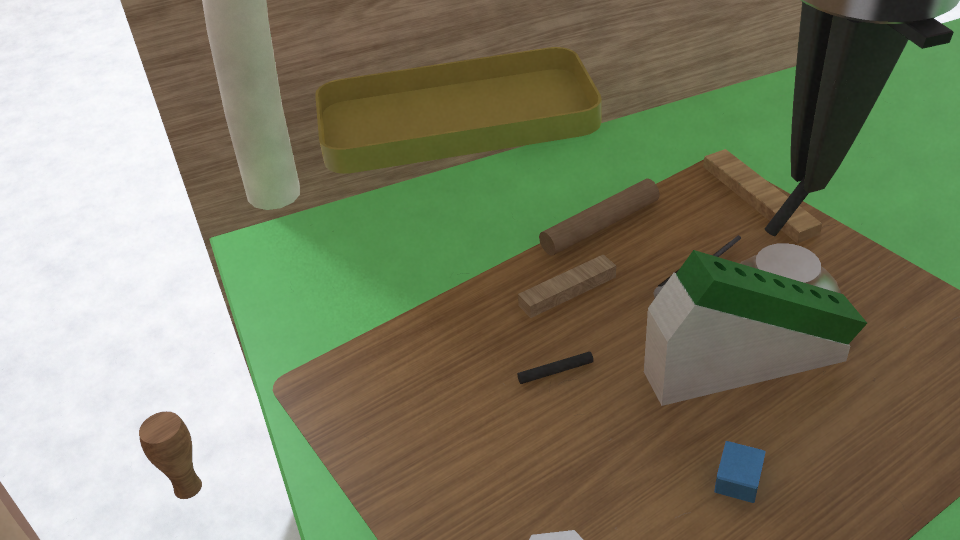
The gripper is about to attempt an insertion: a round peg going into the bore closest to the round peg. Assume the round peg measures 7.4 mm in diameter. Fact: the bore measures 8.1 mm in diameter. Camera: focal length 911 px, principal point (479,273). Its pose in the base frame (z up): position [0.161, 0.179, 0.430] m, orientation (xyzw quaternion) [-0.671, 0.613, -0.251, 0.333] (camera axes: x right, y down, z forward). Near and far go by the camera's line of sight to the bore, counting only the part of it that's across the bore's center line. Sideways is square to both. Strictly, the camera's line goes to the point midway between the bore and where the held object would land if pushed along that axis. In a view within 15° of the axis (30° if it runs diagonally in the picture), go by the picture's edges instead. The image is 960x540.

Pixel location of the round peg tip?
(770,232)
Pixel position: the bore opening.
(740,272)
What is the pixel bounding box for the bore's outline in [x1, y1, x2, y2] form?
[734, 267, 746, 276]
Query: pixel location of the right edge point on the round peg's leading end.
(775,236)
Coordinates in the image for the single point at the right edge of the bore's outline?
(746,276)
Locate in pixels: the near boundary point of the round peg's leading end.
(769,233)
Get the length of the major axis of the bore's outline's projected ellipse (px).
14 px
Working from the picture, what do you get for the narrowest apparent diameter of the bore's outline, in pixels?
5 px
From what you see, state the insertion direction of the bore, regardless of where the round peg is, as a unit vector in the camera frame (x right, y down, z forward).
[-0.44, 0.75, 0.49]
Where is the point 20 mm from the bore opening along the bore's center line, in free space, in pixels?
(761,245)
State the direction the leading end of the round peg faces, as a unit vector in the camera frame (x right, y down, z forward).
[-0.44, 0.75, 0.49]
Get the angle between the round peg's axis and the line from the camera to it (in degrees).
73°
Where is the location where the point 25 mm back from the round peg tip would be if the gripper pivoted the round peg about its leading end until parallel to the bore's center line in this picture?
(797,196)
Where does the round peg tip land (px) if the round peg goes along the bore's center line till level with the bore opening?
(740,270)
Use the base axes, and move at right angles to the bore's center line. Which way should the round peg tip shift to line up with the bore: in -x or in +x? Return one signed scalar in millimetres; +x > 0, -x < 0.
-2.3
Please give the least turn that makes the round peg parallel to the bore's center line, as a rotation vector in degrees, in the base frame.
[0, 0, 0]
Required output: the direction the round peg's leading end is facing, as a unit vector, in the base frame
[-0.18, 0.49, -0.85]
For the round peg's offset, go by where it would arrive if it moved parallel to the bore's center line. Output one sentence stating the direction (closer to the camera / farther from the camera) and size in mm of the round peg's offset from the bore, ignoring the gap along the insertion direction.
The round peg is 2.5 mm farther from the camera.
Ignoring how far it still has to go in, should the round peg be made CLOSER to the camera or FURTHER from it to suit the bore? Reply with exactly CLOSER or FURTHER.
CLOSER
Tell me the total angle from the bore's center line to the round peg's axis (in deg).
0°
